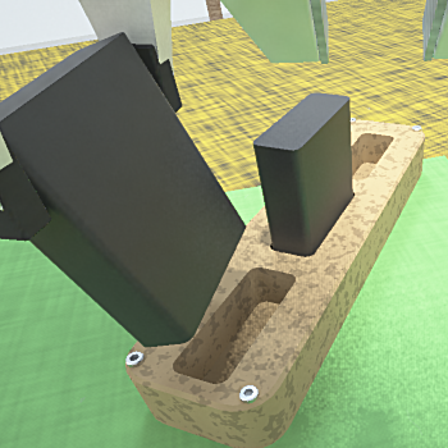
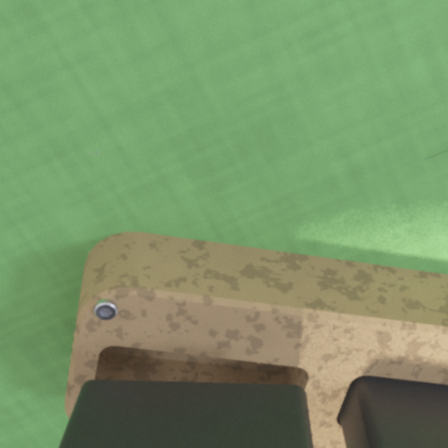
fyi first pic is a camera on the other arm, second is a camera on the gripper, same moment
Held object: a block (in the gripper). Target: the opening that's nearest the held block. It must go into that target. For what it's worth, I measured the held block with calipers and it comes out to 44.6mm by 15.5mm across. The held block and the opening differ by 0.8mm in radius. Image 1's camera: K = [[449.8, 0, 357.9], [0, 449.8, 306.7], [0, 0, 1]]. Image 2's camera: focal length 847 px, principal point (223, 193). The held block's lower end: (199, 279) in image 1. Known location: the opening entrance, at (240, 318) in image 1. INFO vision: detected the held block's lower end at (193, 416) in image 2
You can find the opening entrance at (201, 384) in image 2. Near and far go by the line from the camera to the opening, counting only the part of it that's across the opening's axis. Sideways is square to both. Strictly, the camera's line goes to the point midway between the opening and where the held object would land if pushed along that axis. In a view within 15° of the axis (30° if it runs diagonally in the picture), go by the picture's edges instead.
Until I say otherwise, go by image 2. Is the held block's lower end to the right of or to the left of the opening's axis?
Left
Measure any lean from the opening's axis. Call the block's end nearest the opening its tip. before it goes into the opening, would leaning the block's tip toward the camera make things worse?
no
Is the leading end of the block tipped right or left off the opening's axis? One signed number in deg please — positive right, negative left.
4.1
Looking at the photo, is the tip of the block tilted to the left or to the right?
To the right.
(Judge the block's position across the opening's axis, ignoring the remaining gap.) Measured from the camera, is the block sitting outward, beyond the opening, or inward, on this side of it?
Inward
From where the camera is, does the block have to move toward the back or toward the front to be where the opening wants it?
back
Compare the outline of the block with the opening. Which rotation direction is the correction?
Clockwise
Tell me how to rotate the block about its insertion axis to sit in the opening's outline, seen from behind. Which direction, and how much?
Clockwise, 10.8 degrees
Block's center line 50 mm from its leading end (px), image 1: (53, 99)
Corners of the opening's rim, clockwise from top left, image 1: (253, 265), (299, 275), (222, 386), (167, 369)
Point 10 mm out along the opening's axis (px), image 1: (232, 293)
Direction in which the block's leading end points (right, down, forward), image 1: [0.32, 0.66, 0.68]
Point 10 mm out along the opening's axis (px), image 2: (202, 419)
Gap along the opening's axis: 15.8 mm
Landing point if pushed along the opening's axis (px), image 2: (191, 360)
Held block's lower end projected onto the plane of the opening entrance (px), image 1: (213, 320)
